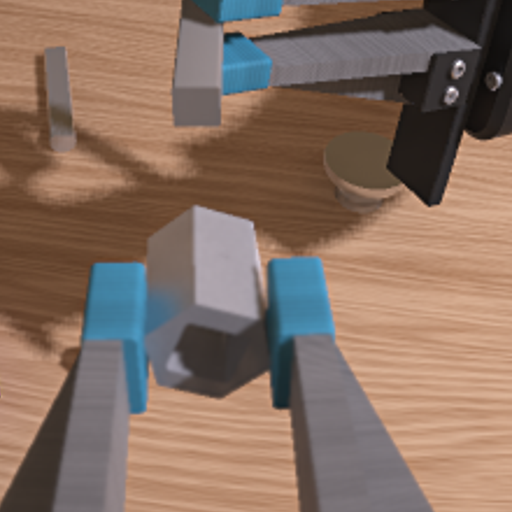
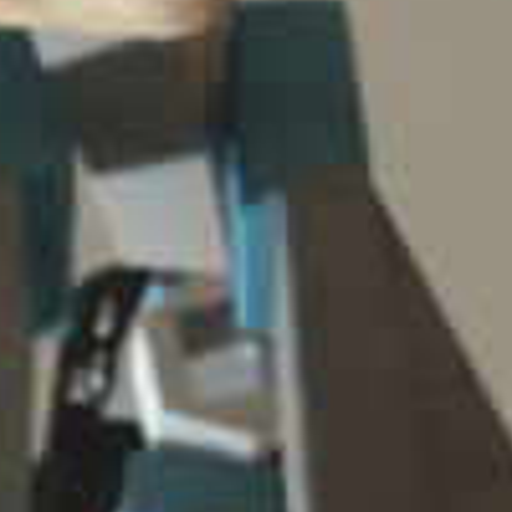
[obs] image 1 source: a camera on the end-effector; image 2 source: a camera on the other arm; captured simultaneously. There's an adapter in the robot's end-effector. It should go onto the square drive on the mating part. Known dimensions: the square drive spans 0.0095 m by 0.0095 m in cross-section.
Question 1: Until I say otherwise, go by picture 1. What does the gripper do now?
Tilt the adapter's tail end 3° left and 7° farther from the camera, pivoting on its leading end. Roll it 21° counterclockwise, as seen from its tail end. Move the adapter 3.3 mm left and 2.2 mm closer to the camera. Then slide it straight on.
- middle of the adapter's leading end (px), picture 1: (205,252)
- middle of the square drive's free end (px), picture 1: (196,107)
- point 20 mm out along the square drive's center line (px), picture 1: (191,171)
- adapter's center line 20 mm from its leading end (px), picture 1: (207,335)
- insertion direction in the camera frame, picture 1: [0.06, -0.60, 0.80]
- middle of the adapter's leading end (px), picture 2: (232,347)
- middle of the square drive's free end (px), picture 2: (184,214)
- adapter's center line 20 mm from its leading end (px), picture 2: (218,391)
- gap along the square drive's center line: 38.2 mm
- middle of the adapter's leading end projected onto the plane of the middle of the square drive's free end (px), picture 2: (210,253)
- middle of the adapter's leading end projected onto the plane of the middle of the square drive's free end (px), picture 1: (212,117)
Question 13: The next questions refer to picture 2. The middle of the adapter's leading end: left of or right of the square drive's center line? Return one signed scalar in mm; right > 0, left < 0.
1.3
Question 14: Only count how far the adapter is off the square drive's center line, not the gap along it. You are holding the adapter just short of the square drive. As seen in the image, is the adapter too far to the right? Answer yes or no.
Yes
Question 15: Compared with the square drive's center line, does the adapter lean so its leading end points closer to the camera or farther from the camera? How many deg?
farther, 1°
